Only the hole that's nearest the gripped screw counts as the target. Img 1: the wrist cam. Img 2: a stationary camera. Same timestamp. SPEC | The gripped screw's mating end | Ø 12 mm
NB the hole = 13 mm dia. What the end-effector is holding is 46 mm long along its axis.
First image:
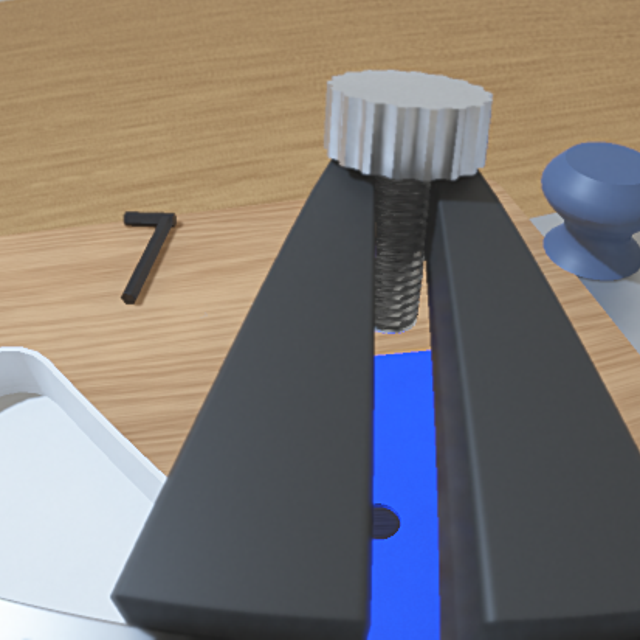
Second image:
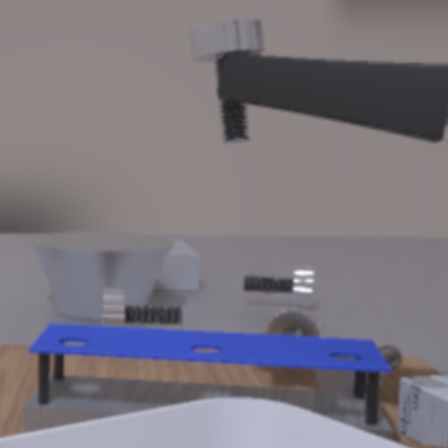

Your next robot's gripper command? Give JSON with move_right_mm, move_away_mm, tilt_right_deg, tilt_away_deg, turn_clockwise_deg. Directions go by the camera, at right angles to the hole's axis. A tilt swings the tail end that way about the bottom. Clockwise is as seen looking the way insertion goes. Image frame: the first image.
{"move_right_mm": 0.2, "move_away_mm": 9.4, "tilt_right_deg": -3, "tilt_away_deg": -8, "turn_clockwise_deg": 0}
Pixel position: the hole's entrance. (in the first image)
(378, 521)
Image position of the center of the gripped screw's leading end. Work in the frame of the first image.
(387, 318)
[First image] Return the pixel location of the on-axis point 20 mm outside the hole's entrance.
(380, 480)
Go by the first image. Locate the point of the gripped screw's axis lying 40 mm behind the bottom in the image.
(407, 120)
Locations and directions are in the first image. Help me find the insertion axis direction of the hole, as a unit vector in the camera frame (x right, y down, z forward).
[0.02, 0.87, 0.49]
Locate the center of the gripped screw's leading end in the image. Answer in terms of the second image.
(236, 142)
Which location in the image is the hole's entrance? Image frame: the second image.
(206, 348)
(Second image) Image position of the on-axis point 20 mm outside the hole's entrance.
(208, 300)
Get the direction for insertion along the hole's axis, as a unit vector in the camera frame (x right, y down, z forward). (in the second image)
[-0.02, 0.99, 0.11]
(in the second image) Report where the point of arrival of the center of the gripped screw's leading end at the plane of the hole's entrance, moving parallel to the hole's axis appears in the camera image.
(229, 351)
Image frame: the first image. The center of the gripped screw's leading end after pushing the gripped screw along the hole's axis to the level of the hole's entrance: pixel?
(375, 548)
